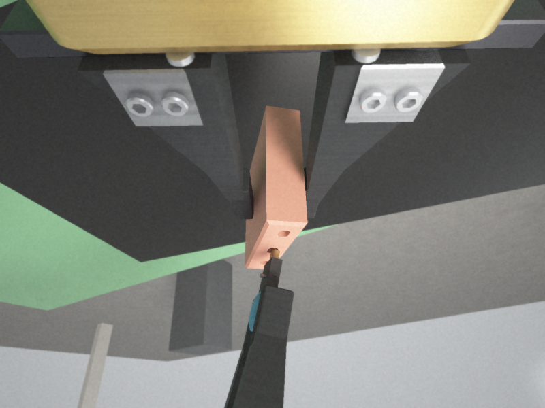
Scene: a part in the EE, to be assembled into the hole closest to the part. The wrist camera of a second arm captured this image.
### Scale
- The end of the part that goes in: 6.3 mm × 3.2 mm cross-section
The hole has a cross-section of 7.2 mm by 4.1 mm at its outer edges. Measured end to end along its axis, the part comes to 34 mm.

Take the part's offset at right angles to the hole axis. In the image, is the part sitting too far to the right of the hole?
Yes
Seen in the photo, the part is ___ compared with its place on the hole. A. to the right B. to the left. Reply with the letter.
A
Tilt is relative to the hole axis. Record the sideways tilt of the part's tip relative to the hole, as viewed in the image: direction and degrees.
Right, 11.5°
